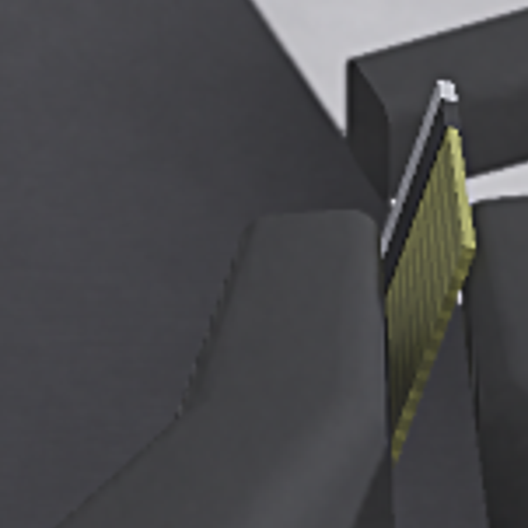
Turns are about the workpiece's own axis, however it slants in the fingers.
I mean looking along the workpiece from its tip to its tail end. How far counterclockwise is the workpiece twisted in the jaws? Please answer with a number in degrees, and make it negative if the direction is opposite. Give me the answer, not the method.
23
